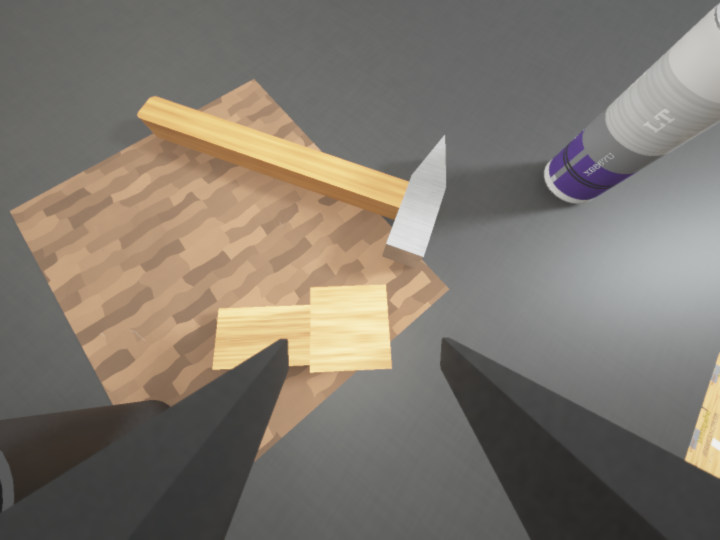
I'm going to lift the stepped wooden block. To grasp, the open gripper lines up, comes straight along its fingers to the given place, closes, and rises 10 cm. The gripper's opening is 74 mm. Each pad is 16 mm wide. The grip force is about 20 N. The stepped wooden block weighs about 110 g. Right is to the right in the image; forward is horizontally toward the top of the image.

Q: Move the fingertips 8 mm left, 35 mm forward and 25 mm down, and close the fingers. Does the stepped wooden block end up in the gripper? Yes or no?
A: Yes

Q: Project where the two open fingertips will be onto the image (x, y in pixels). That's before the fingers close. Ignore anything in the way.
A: [290, 292] and [410, 292]

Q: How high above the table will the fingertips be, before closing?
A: 59 mm

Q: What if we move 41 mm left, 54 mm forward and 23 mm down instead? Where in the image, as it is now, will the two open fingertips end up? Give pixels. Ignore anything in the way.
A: [238, 261] and [357, 262]

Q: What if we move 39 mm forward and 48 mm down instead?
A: [308, 293] and [414, 293]
